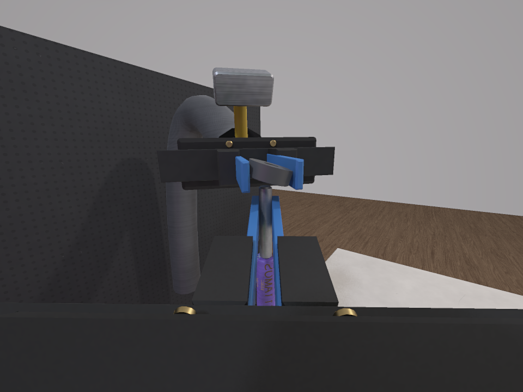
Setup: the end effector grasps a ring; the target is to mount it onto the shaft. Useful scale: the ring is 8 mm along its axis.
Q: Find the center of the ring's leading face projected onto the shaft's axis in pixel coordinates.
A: (265, 179)
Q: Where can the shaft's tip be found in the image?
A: (265, 186)
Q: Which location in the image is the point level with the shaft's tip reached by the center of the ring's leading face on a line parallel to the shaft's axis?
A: (267, 186)
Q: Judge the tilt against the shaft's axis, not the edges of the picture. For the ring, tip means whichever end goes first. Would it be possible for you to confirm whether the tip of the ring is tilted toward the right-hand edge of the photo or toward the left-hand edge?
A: It is tilted toward the left-hand edge.
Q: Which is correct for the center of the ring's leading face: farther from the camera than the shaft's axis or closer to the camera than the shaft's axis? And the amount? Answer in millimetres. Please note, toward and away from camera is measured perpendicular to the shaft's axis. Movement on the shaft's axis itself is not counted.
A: Unclear from this view: probably between 6.0 mm closer and 4.0 mm farther. I'd look again from closer, or from another side.
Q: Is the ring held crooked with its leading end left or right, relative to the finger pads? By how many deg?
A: 16° left
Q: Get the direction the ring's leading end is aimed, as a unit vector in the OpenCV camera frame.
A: [-0.27, 0.94, 0.23]
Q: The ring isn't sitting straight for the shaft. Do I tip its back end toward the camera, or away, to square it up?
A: Toward
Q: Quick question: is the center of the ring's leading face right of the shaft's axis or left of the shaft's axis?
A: Right
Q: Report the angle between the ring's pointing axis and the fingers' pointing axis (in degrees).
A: 93
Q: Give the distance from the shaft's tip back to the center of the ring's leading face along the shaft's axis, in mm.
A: 3.5
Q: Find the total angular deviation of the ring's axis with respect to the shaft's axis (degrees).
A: 16
